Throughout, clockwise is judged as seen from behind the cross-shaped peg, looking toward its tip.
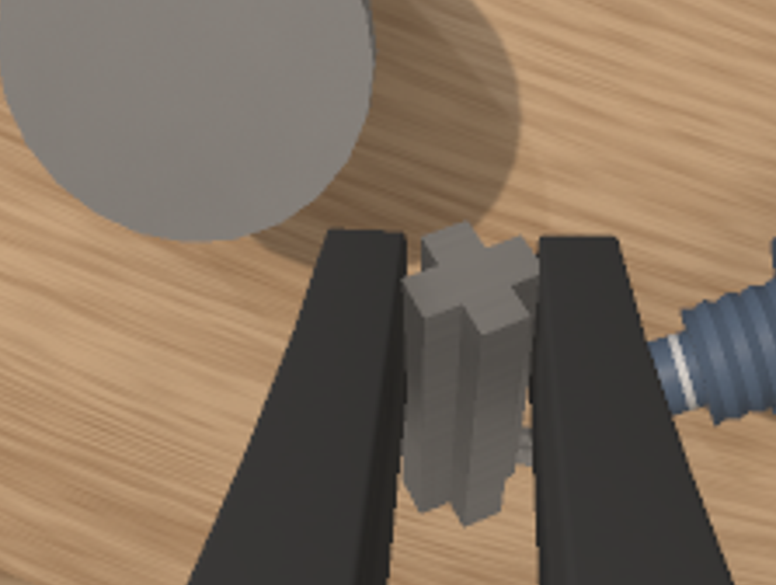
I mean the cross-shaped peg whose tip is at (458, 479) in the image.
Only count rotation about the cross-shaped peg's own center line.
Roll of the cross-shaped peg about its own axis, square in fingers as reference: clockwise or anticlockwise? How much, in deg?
anticlockwise, 28 deg

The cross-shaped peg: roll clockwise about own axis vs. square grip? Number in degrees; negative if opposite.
-28
